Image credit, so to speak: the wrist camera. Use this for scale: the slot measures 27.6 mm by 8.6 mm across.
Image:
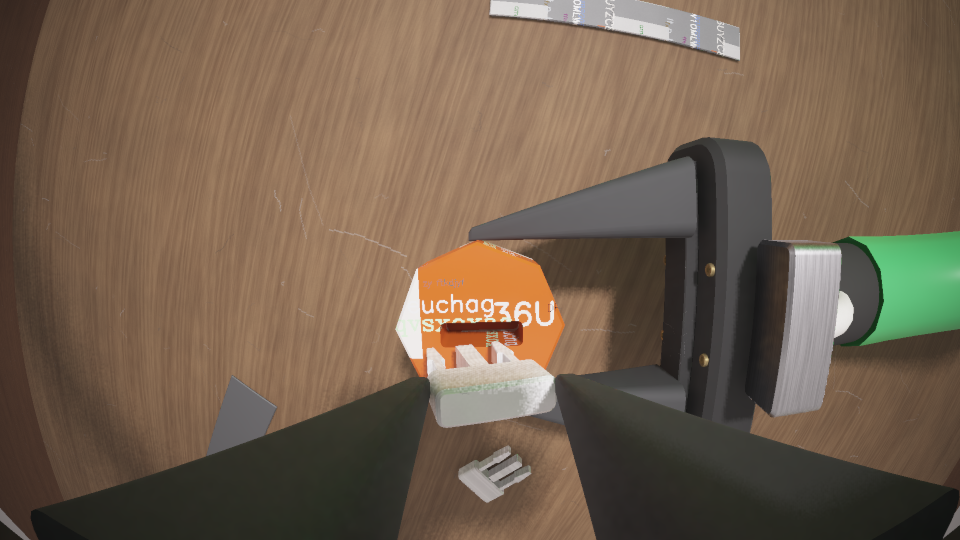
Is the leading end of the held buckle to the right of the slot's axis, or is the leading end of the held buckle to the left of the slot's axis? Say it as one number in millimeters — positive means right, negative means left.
-5.0

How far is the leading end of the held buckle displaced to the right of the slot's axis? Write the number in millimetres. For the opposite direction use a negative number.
-5.0

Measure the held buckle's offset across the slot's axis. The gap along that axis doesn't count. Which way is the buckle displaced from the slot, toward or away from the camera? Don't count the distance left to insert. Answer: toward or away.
away

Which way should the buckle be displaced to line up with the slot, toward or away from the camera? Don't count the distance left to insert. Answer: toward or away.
toward
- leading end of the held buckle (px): (463, 355)
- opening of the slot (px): (481, 334)
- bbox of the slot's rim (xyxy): [439, 320, 523, 347]
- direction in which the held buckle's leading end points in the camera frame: [-0.26, -0.11, 0.96]
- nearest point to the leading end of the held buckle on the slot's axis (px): (481, 341)
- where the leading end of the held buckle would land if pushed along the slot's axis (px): (465, 347)
